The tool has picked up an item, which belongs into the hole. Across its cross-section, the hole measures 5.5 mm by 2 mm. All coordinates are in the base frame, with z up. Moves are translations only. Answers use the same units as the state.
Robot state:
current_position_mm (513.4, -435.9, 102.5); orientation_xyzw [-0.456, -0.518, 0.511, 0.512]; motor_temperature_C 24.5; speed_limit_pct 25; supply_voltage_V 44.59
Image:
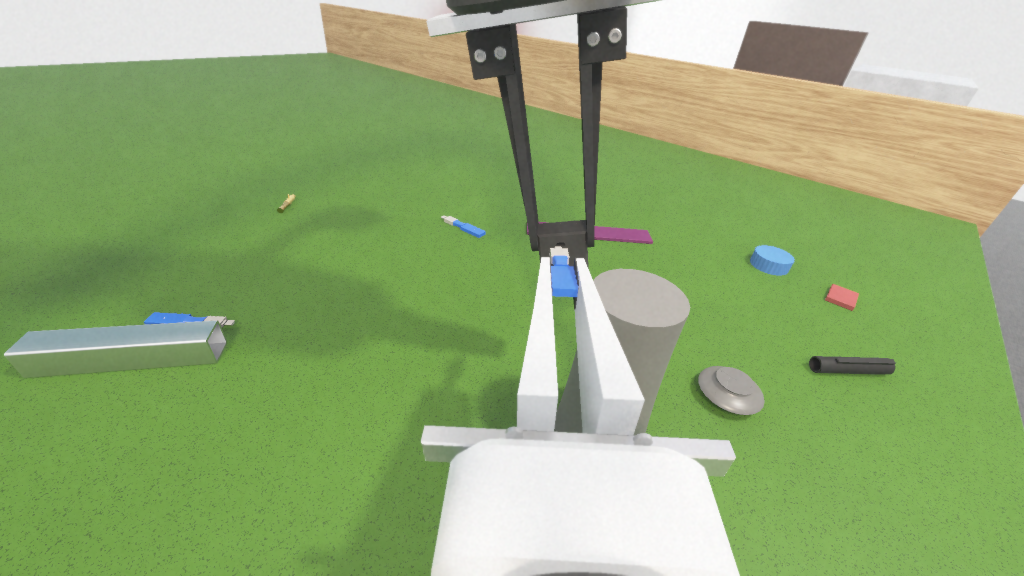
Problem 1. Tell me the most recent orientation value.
[-0.456, -0.518, 0.511, 0.512]
